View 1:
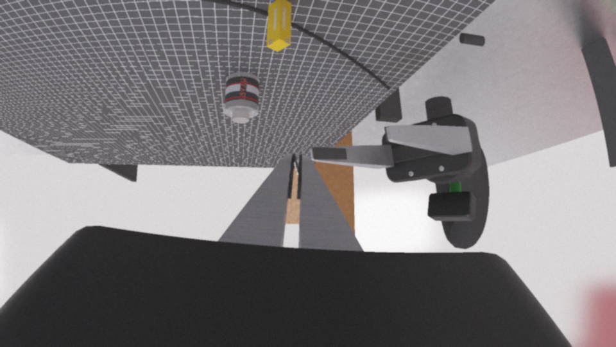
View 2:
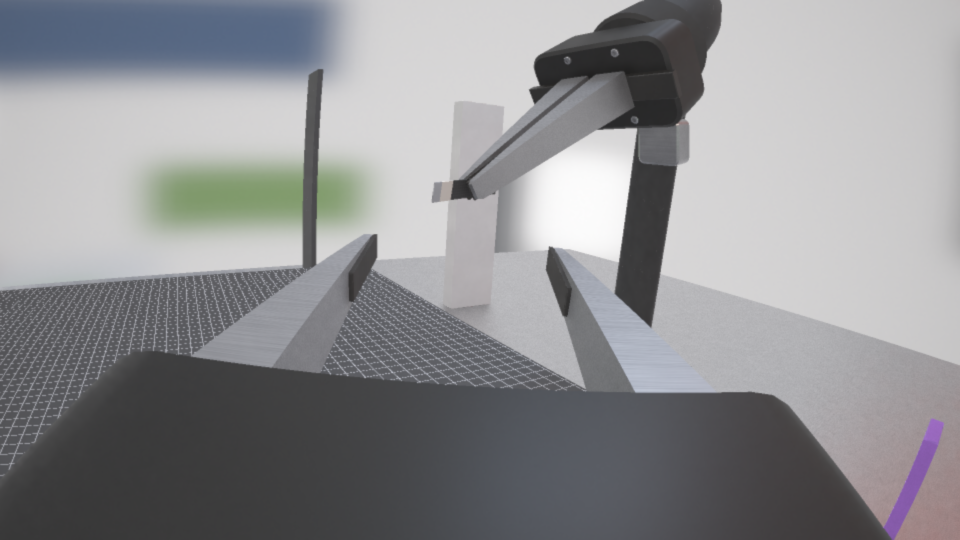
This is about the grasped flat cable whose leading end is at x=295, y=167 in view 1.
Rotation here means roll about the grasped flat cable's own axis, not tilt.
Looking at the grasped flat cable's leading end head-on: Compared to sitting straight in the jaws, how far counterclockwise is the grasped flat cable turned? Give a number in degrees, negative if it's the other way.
-18
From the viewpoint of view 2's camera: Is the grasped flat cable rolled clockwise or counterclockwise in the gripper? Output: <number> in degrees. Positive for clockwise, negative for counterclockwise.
18
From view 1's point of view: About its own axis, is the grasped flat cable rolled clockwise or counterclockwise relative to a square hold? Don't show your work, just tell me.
counterclockwise
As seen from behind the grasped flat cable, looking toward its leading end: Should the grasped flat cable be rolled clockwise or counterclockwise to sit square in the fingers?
clockwise
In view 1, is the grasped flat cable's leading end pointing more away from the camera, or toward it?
away
